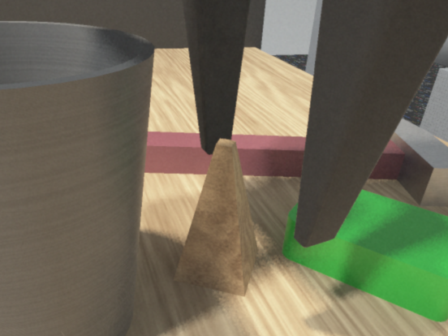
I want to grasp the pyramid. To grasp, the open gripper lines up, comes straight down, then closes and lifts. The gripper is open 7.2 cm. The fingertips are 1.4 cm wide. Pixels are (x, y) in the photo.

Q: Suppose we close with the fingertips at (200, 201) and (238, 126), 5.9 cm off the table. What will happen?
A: It's held firmly, and lifts cleanly.
